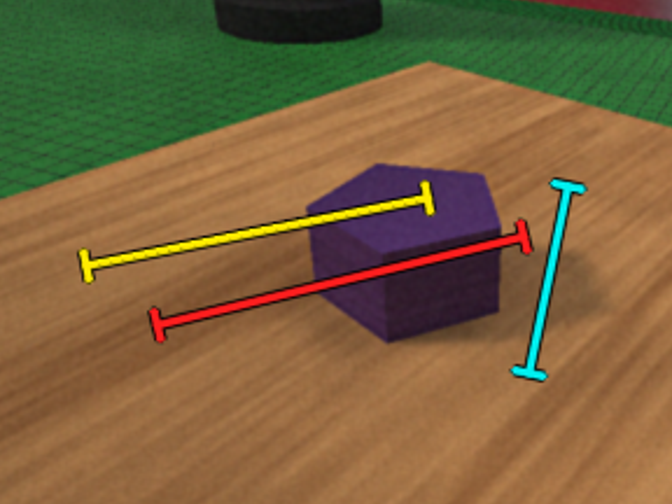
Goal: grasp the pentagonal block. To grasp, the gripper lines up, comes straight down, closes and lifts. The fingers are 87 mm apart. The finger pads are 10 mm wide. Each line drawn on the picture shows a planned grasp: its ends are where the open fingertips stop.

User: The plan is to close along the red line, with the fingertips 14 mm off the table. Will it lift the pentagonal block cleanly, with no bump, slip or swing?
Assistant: Yes
